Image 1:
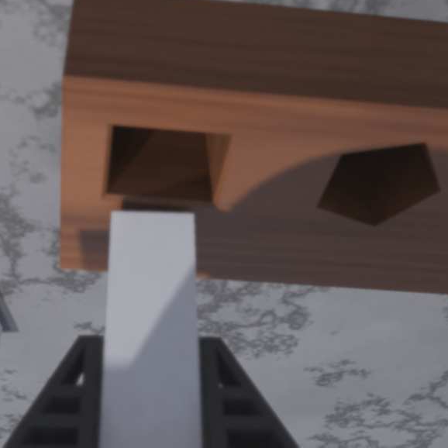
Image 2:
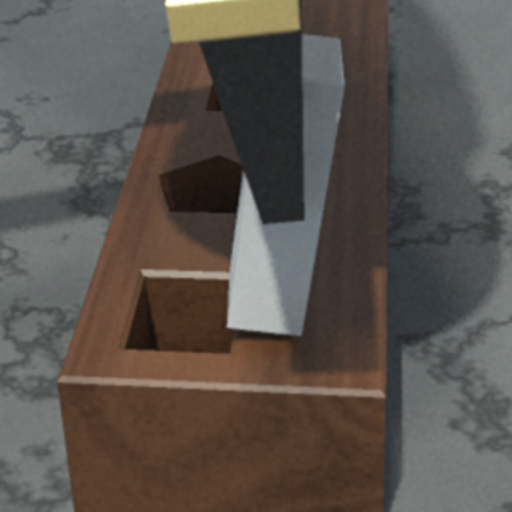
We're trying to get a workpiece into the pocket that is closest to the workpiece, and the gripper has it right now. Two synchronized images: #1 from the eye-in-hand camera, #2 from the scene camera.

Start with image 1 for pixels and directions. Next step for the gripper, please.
Tilt the workpiece's tail end 9° nearer to the camera, pivoting on its tip. Roll it 5° clockwise, as seen from its tail end. Move the workpiece 3.5 mm to the right and 15.3 mm nearer to the camera. Then push it straight in.
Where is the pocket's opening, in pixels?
(166, 169)
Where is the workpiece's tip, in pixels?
(151, 227)
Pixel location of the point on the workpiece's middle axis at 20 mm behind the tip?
(150, 309)
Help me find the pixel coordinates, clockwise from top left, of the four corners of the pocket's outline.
(112, 127), (233, 137), (213, 205), (105, 197)
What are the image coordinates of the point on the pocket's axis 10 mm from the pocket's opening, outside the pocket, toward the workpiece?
(167, 204)
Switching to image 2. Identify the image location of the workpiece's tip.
(264, 304)
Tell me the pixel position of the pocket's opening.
(184, 309)
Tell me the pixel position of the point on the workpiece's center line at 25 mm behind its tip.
(281, 194)
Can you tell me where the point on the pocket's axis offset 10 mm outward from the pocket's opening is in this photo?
(182, 267)
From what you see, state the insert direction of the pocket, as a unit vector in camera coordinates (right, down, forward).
[0.06, 0.87, 0.48]
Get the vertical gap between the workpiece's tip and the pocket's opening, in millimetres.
3.0 mm
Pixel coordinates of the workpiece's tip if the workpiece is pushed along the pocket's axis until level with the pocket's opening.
(264, 316)
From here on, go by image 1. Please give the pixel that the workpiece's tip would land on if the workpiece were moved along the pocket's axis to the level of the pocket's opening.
(151, 217)
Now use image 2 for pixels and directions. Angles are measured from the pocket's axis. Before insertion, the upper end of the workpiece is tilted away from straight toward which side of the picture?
Right
